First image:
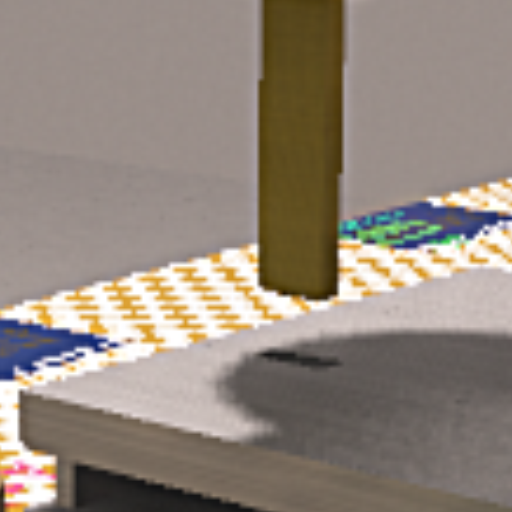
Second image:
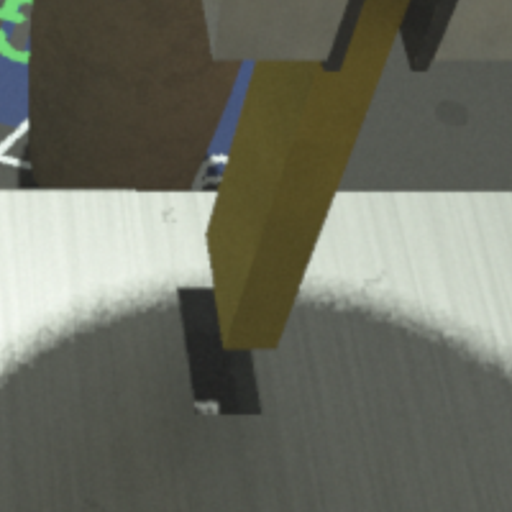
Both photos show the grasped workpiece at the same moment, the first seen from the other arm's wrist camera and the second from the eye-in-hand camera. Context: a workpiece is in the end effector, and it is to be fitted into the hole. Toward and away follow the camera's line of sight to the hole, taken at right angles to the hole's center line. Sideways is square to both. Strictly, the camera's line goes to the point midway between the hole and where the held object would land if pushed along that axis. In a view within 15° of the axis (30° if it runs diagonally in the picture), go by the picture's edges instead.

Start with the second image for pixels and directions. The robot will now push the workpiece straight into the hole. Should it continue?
Yes. It's lined up and straight, so guide it straight in.
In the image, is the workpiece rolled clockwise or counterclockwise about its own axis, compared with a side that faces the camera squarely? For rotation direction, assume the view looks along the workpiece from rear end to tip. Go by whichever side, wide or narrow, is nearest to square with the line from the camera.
counterclockwise
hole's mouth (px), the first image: (297, 358)
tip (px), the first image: (298, 295)
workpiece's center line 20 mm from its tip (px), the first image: (300, 138)
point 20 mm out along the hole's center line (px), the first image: (299, 204)
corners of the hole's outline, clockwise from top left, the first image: (251, 354), (275, 347), (343, 362), (320, 369)
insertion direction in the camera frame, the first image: [-0.06, 0.93, 0.36]
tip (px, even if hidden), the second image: (238, 294)
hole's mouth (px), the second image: (219, 349)
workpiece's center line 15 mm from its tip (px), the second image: (275, 183)
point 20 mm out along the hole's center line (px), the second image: (265, 211)
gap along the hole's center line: 0.008 m
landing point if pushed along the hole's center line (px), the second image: (220, 347)
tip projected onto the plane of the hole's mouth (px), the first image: (297, 357)
